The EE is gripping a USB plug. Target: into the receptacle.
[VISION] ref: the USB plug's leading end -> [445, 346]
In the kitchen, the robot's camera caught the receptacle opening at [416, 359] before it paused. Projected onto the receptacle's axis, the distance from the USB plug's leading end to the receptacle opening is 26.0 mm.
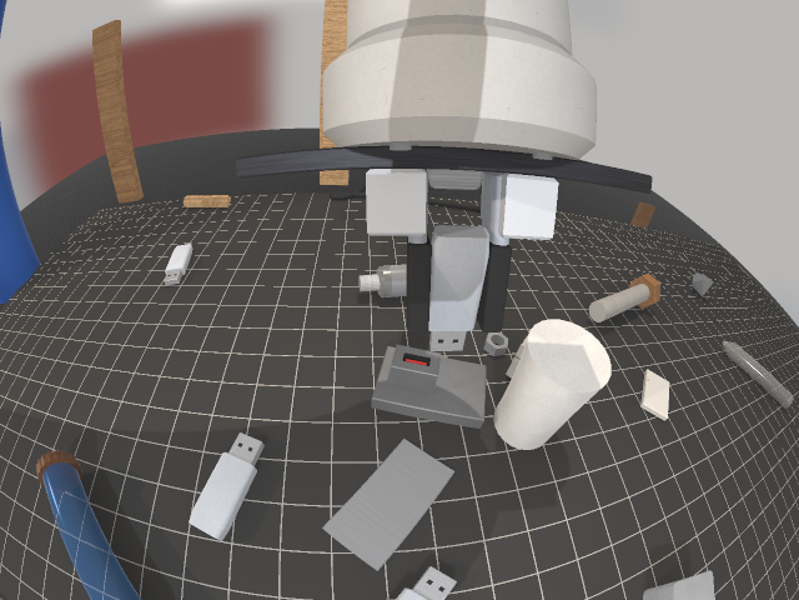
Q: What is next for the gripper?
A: Swing the USB plug's rear end 5 deg right and 2 deg to the far side, pivoting on its leading end. Turn it 11 deg clockwise, as seen from its rear end. Shift the USB plug 10 mm left and 13 mm to the far side. Then push it straight in.
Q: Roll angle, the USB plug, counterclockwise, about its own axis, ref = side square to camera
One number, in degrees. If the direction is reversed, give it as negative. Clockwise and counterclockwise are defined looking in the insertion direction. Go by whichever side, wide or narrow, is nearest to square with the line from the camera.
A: 12
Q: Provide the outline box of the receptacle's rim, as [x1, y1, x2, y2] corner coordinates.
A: [402, 352, 430, 366]
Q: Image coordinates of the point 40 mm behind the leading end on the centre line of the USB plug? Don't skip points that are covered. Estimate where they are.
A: [458, 256]
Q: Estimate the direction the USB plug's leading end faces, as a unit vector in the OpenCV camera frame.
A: [0.00, 0.75, 0.66]
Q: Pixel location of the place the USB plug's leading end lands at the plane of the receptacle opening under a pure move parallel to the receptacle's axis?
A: [434, 386]
